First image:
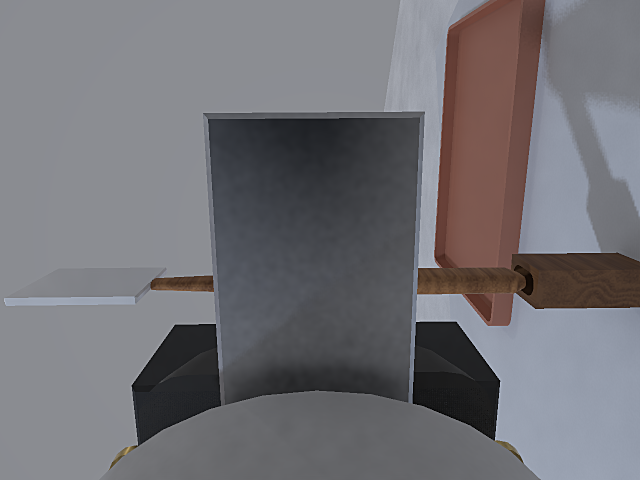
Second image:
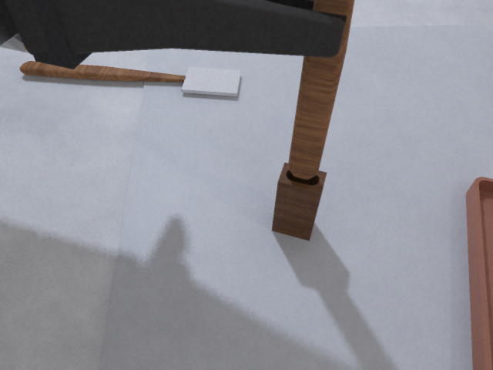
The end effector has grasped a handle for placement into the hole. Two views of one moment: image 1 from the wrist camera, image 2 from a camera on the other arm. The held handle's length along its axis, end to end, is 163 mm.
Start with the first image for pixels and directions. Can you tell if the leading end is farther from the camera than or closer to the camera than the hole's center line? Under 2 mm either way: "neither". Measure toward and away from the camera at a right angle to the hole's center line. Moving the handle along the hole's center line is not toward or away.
neither
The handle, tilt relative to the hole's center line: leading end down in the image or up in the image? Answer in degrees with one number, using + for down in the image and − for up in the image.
0.0
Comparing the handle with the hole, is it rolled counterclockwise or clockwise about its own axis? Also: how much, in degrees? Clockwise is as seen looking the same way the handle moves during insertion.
0.0°
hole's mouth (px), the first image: (523, 279)
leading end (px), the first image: (520, 279)
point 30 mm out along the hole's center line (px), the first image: (434, 280)
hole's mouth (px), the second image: (302, 176)
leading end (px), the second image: (301, 175)
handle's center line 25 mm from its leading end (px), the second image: (309, 132)
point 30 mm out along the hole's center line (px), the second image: (312, 125)
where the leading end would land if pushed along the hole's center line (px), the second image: (301, 176)
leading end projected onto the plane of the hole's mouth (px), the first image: (523, 279)
